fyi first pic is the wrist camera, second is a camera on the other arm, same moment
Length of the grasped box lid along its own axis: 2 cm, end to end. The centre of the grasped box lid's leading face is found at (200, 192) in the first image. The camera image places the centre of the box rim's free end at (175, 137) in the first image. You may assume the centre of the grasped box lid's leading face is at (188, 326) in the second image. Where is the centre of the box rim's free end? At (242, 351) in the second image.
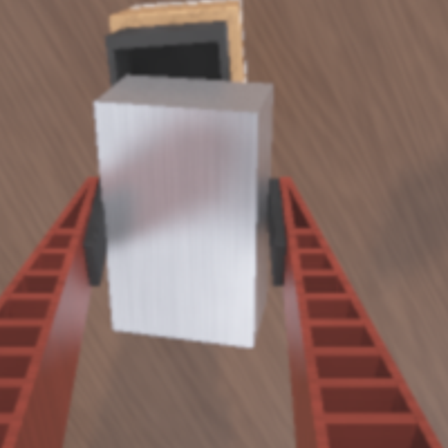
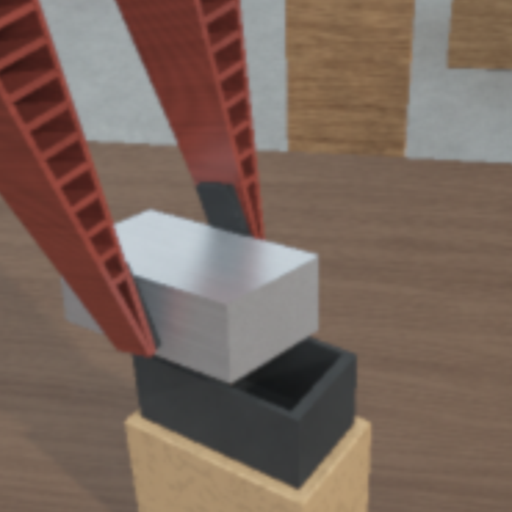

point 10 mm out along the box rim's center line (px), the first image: (171, 147)
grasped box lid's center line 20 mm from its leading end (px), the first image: (179, 231)
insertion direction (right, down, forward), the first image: [0.03, -0.31, 0.95]
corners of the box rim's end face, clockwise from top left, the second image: (131, 349), (194, 292), (357, 354), (298, 420)
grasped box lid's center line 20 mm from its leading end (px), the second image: (184, 253)
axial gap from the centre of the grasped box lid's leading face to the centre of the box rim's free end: 7 mm
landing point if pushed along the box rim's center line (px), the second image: (191, 348)
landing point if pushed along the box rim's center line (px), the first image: (202, 183)
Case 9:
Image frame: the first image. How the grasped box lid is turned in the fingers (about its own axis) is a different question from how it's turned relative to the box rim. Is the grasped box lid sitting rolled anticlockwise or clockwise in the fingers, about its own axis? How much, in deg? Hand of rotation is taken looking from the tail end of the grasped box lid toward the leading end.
0°
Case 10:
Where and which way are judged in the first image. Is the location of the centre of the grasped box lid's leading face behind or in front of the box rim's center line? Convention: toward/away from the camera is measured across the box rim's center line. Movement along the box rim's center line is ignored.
behind
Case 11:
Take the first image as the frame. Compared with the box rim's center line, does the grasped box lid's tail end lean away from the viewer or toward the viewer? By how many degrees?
away, 10°
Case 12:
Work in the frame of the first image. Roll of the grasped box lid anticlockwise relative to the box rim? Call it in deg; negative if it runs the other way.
-5
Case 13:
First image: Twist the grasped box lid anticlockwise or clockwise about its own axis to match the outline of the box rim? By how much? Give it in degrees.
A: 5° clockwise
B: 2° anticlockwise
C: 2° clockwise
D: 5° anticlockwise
D
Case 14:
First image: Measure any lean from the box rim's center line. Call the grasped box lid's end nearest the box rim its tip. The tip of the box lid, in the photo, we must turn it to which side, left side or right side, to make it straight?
left
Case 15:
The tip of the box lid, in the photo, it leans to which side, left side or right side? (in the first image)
right
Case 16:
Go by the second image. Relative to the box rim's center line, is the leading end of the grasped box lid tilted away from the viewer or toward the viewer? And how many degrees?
toward, 13°
